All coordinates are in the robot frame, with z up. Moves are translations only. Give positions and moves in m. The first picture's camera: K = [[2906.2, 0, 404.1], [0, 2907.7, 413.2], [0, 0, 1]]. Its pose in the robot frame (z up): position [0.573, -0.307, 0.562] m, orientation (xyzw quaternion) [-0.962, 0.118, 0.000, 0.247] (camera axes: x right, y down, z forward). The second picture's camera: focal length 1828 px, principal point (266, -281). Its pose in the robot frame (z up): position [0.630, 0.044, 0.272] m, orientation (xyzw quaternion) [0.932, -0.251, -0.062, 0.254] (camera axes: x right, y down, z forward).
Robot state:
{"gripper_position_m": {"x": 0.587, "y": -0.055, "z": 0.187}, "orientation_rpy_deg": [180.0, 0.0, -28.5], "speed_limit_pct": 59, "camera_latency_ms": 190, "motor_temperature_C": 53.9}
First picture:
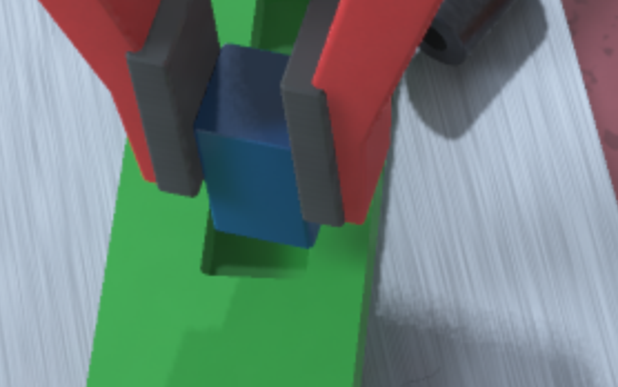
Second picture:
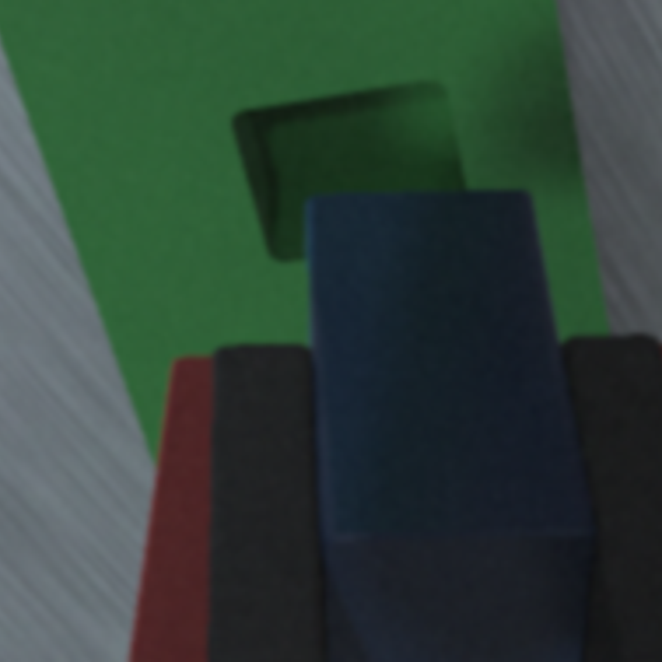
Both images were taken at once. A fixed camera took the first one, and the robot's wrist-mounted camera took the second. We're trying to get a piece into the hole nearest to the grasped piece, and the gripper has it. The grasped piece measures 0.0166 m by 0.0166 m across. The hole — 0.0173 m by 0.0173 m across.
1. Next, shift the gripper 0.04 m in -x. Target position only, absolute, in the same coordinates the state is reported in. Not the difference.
{"x": 0.547, "y": -0.055, "z": 0.187}
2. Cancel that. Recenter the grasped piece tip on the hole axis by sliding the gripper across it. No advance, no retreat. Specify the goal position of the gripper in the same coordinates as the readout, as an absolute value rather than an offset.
{"x": 0.583, "y": -0.054, "z": 0.187}
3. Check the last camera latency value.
190 ms
